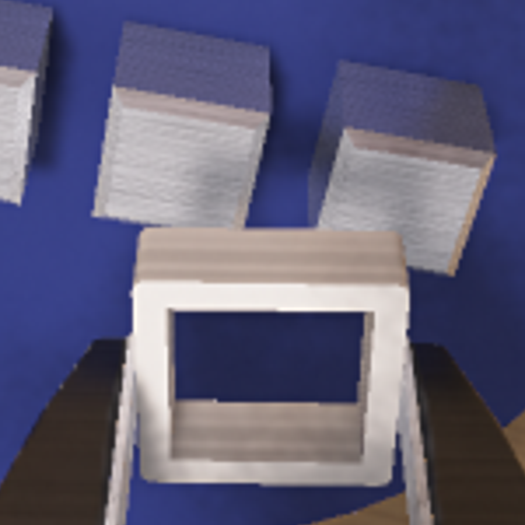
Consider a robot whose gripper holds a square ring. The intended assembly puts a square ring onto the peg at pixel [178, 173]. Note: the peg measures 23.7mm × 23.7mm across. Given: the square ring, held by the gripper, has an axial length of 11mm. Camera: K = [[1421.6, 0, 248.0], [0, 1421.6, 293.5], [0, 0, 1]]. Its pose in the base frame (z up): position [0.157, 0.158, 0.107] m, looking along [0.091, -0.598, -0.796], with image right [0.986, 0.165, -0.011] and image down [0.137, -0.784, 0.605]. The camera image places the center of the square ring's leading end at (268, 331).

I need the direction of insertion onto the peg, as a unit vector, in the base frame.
[0.00, 0.00, -1.00]
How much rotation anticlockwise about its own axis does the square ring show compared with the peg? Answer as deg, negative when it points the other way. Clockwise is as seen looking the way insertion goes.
10
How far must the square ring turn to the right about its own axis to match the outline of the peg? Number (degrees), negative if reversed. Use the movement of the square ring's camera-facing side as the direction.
10
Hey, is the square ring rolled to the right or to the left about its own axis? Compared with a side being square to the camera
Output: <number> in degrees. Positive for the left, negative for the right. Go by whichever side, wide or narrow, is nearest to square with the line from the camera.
-1
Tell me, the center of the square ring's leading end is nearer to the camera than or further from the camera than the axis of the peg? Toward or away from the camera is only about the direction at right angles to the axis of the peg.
nearer
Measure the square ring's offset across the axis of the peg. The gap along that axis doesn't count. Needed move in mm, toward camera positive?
-3.1 mm
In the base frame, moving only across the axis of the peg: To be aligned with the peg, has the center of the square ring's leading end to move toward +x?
no
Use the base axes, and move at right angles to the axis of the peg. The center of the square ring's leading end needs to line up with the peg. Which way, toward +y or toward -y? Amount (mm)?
-y, 4.7 mm
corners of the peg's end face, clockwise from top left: (123, 106), (254, 129), (230, 236), (105, 215)
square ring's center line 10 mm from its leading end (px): (268, 382)
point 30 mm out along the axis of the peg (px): (167, 293)
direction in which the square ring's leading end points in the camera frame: [0.01, -0.61, 0.80]
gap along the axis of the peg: 41.1 mm
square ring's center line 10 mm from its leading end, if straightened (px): (268, 382)
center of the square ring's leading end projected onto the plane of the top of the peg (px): (268, 160)
